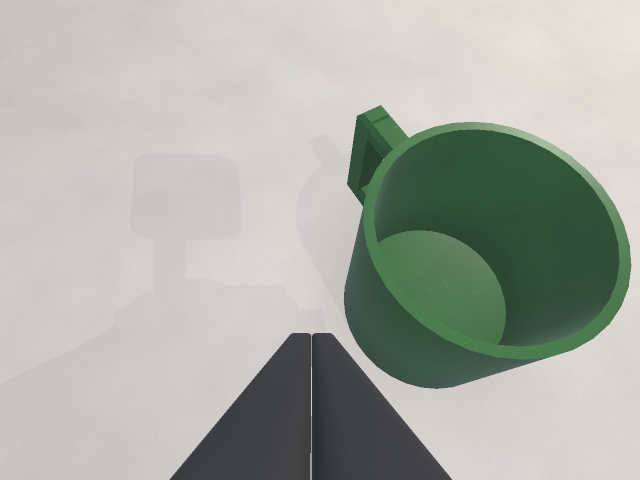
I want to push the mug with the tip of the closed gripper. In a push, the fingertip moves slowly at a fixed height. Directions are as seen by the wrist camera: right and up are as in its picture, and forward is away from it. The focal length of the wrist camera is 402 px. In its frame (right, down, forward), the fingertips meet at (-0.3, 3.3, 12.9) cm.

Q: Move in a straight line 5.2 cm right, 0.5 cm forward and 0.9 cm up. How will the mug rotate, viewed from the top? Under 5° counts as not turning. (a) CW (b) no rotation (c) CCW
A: c
